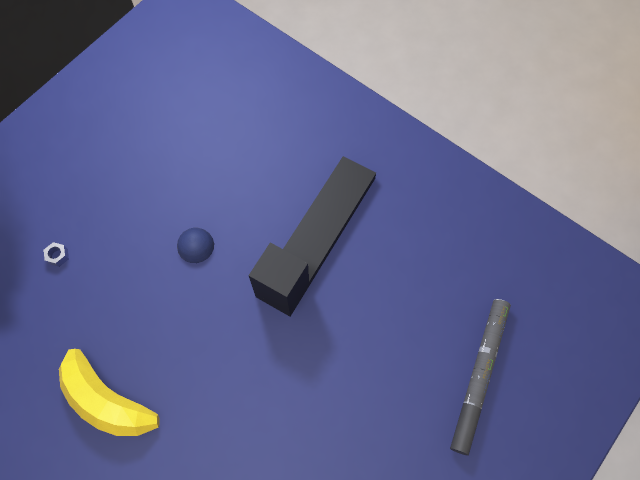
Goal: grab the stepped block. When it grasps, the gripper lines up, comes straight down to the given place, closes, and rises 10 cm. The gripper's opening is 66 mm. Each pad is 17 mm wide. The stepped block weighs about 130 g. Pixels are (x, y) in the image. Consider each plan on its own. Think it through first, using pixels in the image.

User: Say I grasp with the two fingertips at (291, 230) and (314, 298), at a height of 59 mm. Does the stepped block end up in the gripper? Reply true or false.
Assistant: Way in: clear.
The fingers overlap it by 4 mm from their tips.
They meet a corner or a slope.
That's too steep for friction to hold.
Answer: false

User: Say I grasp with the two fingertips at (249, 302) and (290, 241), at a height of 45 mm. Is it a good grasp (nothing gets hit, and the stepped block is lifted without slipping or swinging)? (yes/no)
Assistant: Way in: clear.
The fingers overlap it by 18 mm from their tips.
Width at the pads: 34 mm
Once gripped, the pads press on it head-on.
Weight: about 130 g
Center of mass: (301, 252), 37 mm horizontally from the middle of where it's gripped
The pads can hold that.
Answer: yes
